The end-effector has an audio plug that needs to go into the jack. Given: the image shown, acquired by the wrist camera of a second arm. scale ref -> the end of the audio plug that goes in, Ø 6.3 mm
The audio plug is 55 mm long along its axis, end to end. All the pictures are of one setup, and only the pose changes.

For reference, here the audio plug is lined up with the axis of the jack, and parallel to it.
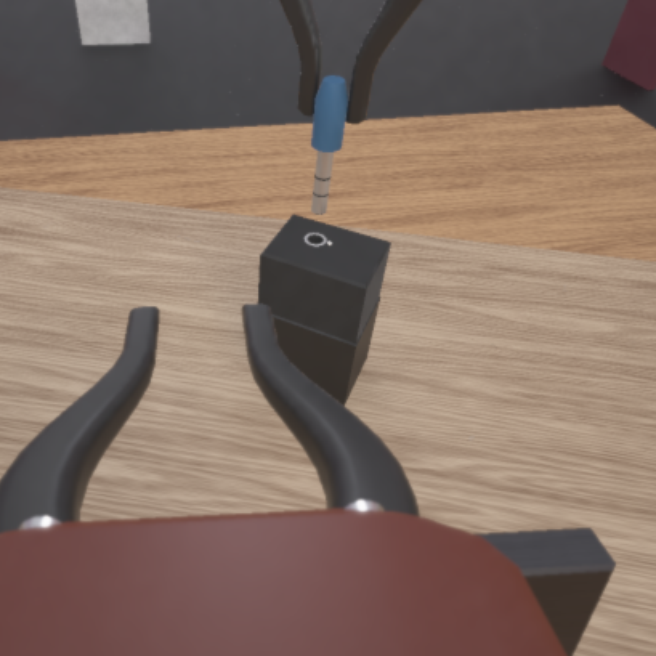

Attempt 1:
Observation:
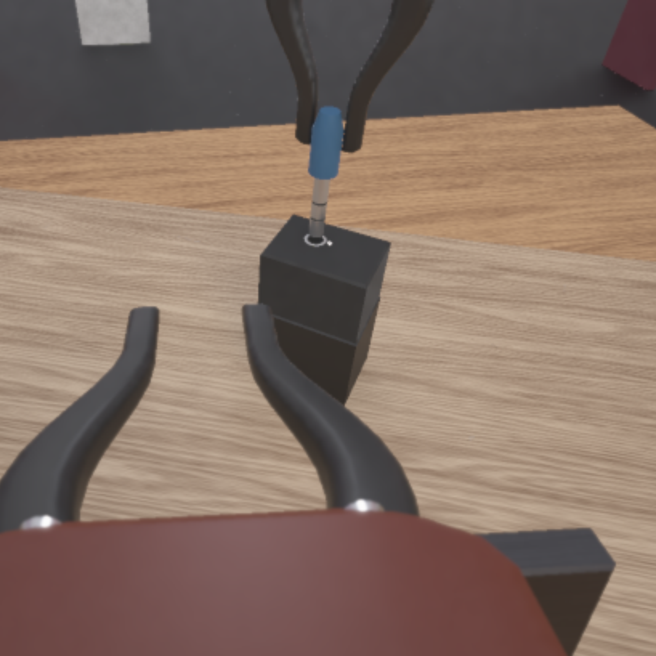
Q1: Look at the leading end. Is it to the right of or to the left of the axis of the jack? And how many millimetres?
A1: left, 0.1 mm

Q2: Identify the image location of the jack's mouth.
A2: x=315, y=239

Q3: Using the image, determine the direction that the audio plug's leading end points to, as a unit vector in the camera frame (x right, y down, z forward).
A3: [-0.01, 0.77, 0.63]

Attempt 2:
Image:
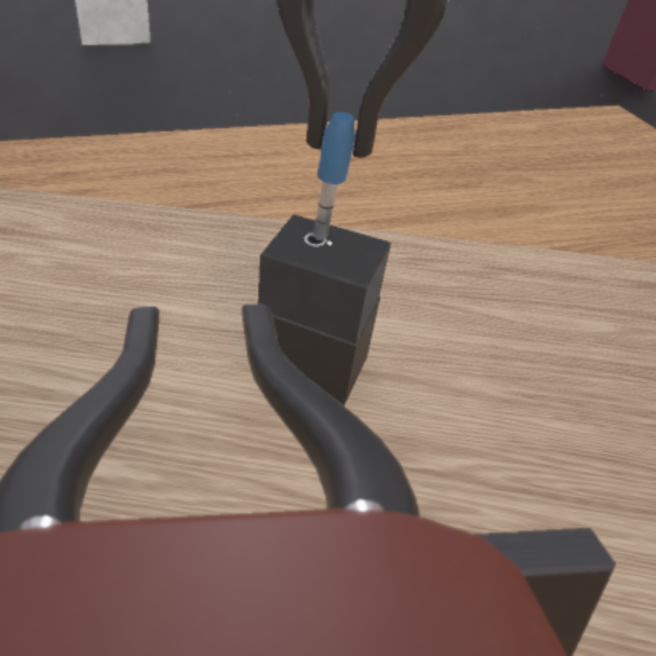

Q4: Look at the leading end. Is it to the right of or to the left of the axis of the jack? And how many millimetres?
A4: right, 1.8 mm

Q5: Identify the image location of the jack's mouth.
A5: x=315, y=239

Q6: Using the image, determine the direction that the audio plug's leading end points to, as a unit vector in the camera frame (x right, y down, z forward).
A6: [-0.07, 0.75, 0.65]

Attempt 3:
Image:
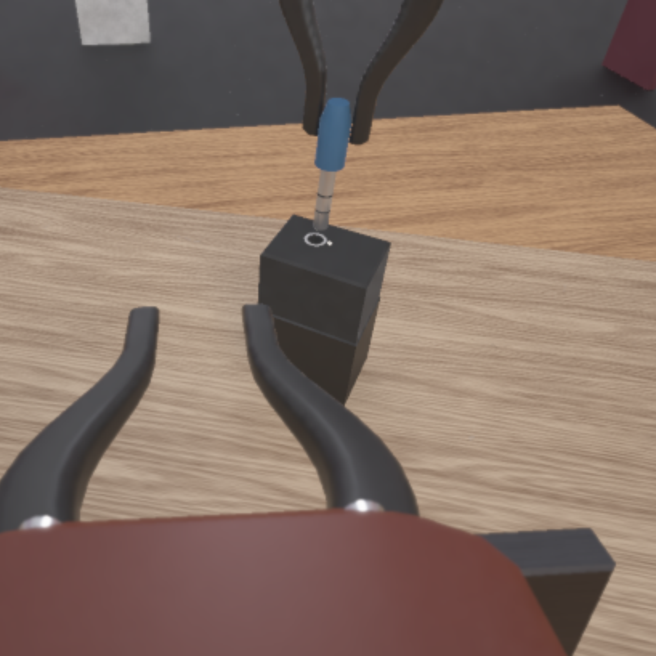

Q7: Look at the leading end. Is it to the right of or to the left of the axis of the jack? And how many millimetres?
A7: right, 1.4 mm

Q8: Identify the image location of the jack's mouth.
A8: x=315, y=239

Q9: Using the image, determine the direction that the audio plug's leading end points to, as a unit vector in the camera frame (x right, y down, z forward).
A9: [-0.03, 0.77, 0.64]

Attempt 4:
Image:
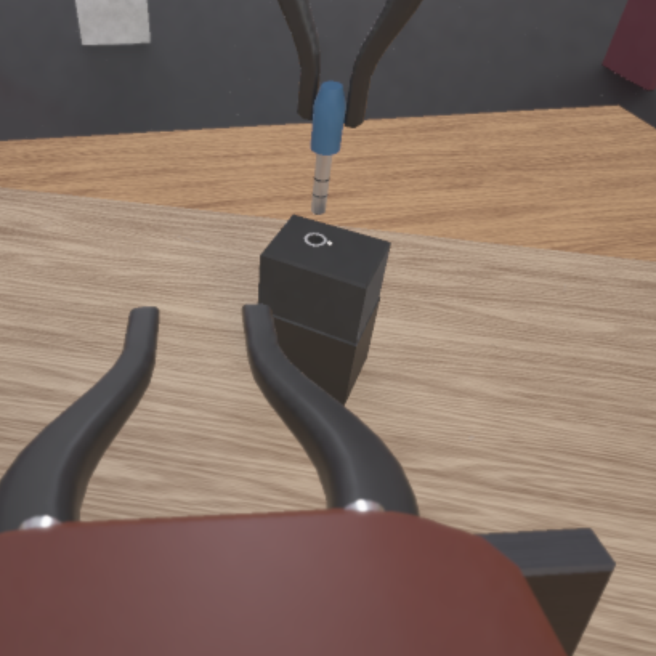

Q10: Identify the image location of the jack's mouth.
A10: x=315, y=239

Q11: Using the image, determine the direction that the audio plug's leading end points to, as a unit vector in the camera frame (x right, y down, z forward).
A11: [-0.01, 0.76, 0.65]

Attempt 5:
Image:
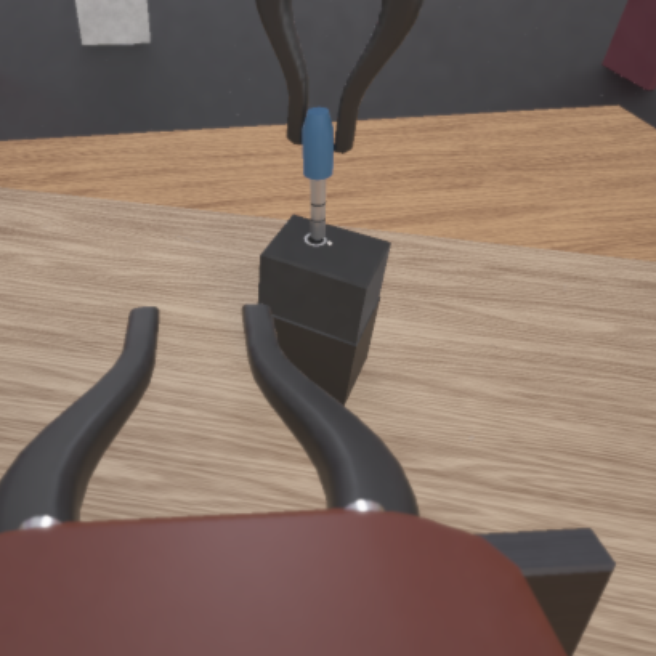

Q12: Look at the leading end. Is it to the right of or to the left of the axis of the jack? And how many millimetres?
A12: right, 1.0 mm

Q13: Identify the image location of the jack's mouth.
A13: x=315, y=239

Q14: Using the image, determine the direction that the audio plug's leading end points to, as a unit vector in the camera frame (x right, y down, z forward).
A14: [0.08, 0.79, 0.61]

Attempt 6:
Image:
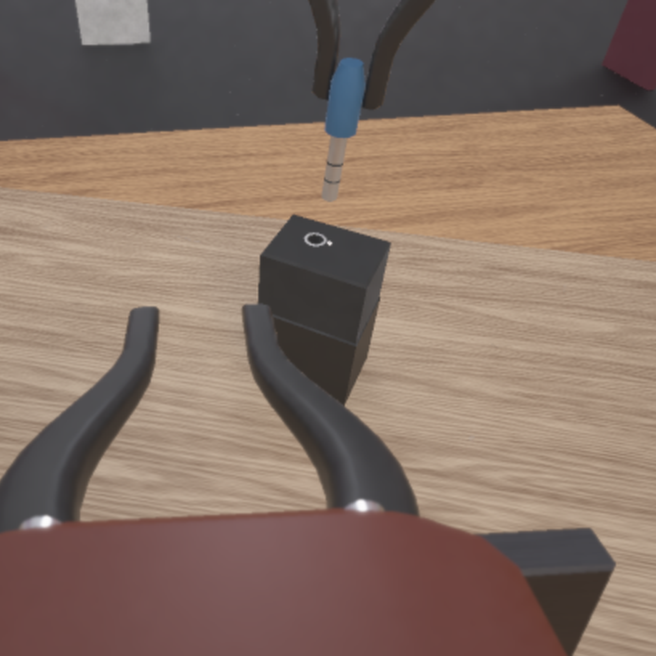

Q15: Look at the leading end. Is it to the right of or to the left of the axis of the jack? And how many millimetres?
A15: right, 3.4 mm

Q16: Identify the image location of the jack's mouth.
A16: x=315, y=239

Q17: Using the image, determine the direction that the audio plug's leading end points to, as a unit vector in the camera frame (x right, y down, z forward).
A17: [-0.04, 0.74, 0.67]

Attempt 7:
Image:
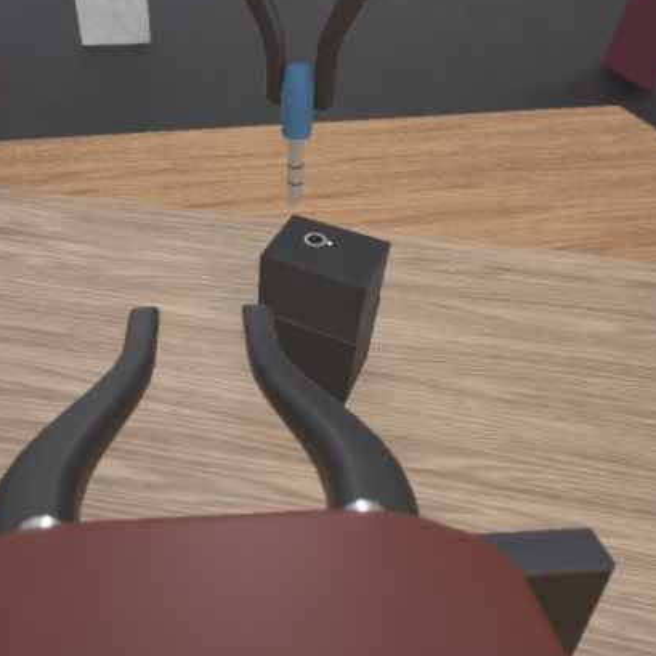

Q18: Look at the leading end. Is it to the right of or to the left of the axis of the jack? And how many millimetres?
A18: left, 10.3 mm

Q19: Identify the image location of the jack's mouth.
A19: x=315, y=239

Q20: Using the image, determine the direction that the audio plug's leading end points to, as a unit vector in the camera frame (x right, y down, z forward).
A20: [0.03, 0.78, 0.62]
